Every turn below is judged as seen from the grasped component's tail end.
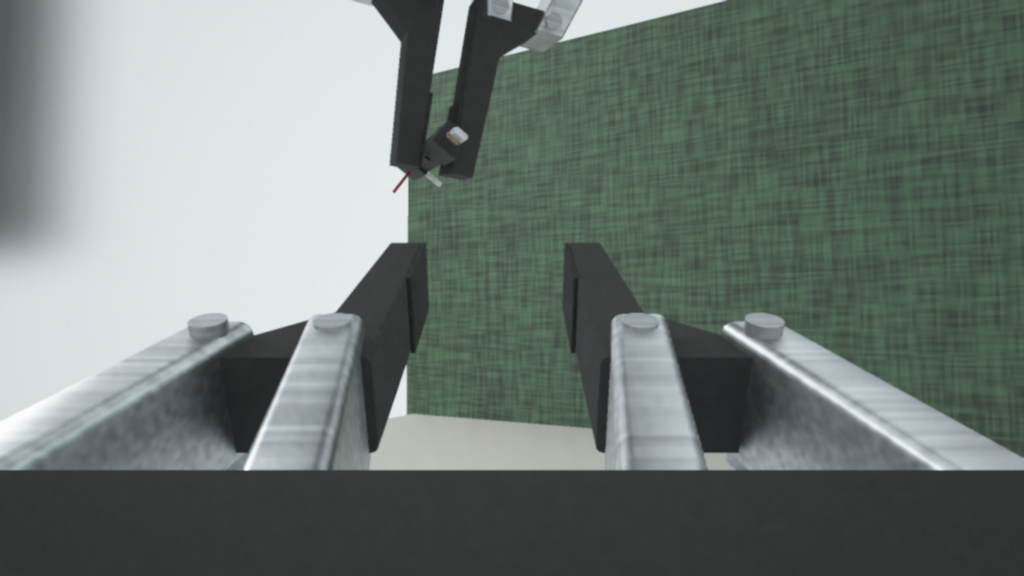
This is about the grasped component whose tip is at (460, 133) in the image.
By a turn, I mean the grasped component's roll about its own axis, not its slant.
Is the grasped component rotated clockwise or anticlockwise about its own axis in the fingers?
Anticlockwise
